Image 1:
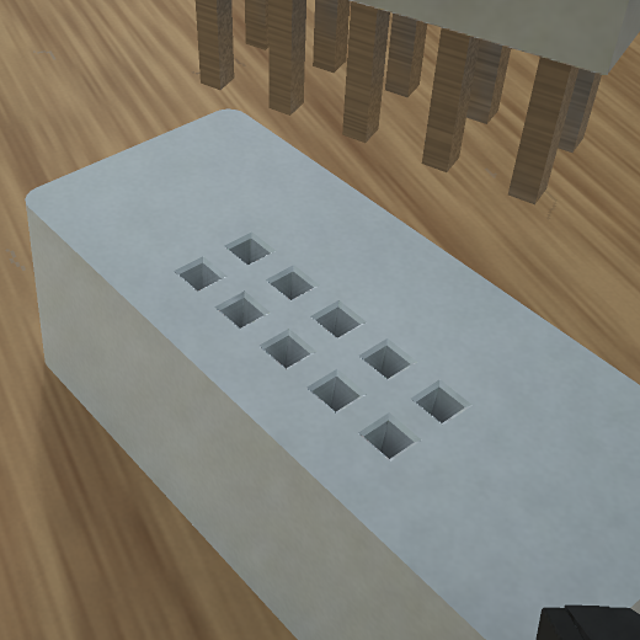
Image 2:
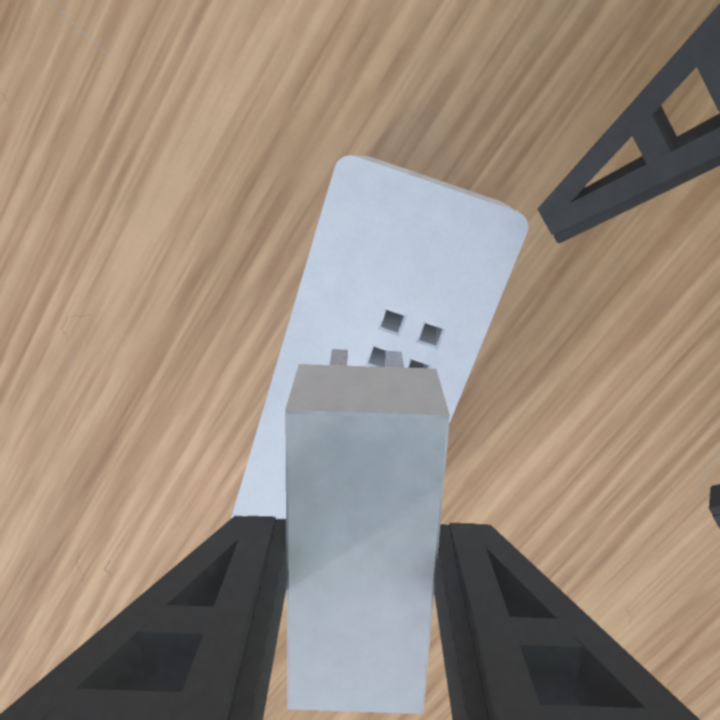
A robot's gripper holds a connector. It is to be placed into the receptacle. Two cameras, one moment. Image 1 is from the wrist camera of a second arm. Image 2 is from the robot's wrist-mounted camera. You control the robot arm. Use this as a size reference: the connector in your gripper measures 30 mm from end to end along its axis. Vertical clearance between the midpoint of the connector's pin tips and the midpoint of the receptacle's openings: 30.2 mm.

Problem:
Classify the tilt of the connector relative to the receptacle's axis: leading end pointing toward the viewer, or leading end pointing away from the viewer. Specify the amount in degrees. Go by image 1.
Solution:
4° away

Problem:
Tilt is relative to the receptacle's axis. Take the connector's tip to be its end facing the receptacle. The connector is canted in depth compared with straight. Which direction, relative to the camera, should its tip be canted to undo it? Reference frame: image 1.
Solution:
Toward the camera

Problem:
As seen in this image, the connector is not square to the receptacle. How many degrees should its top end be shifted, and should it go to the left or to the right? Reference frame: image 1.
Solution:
4 degrees, to the right

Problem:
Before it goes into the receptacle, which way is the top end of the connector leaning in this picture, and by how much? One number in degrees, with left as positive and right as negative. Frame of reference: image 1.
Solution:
4°

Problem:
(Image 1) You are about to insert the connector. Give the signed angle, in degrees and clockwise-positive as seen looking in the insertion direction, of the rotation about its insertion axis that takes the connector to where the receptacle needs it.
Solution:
+16°
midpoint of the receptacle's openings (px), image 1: (313, 333)
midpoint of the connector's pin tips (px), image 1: (381, 109)
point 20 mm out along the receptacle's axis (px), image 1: (335, 194)
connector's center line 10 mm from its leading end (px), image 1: (391, 13)
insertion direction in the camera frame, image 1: [-0.01, 0.70, 0.71]
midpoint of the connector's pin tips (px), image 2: (362, 453)
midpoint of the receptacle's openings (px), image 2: (385, 399)
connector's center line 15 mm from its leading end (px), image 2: (362, 505)
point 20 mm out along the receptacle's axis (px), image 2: (377, 441)
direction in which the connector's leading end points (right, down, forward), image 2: [0.01, -0.34, 0.94]
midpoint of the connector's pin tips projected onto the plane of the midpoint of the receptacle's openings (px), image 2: (378, 387)
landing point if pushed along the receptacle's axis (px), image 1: (340, 335)

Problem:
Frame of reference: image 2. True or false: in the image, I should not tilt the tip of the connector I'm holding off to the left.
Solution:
True

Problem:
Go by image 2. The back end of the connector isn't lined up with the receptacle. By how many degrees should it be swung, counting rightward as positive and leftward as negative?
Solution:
-6°
